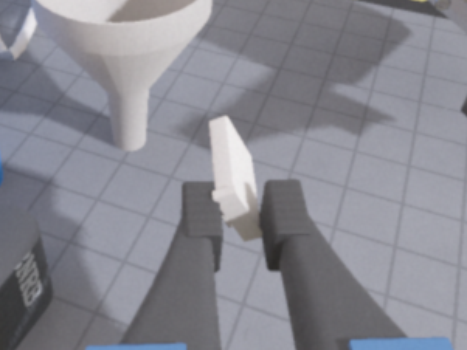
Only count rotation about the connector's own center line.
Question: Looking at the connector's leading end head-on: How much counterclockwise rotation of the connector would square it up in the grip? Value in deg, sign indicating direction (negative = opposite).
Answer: 26
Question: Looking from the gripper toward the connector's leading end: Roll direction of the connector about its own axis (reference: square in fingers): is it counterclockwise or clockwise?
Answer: Counterclockwise
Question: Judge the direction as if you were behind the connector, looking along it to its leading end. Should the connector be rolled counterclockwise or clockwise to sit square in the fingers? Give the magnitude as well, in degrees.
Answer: Clockwise, 26 degrees
